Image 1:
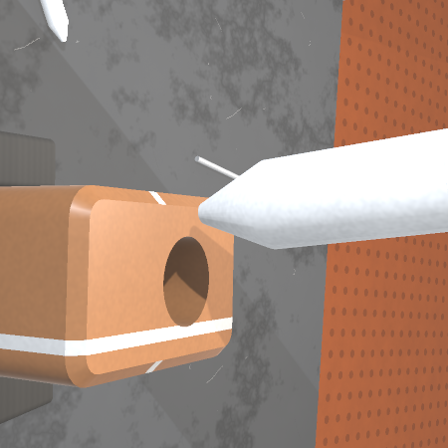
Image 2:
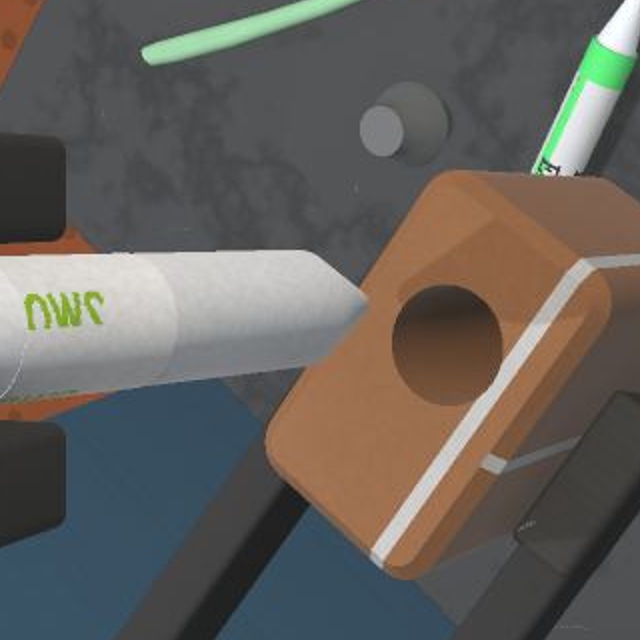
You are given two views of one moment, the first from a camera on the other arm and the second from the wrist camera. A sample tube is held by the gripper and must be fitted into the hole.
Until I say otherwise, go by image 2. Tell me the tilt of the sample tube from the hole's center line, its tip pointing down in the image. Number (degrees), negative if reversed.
1
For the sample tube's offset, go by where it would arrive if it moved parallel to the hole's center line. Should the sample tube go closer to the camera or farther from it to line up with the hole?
Closer
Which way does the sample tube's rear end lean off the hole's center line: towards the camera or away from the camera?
Away
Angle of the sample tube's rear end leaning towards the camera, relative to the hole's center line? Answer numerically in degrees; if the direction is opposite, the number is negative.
-8
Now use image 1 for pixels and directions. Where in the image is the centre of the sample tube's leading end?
(204,213)
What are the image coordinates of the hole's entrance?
(187,281)
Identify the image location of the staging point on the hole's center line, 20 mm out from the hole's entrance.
(316,288)
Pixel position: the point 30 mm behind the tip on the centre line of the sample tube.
(408,185)
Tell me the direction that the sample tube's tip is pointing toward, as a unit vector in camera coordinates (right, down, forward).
[-0.82, 0.12, 0.56]
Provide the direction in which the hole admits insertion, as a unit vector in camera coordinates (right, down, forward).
[-0.86, 0.01, 0.50]
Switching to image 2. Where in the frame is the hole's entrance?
(446,345)
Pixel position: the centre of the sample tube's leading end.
(357,304)
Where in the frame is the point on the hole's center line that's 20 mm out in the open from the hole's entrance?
(363,360)
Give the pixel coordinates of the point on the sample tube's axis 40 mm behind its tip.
(99,322)
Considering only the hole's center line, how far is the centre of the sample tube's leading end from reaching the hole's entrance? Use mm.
3.6 mm
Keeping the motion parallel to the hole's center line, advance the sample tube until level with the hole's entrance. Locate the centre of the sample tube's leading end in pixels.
(371,302)
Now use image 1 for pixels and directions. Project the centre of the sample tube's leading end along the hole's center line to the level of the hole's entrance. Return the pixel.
(182,213)
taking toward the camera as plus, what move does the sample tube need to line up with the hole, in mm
-1.9 mm
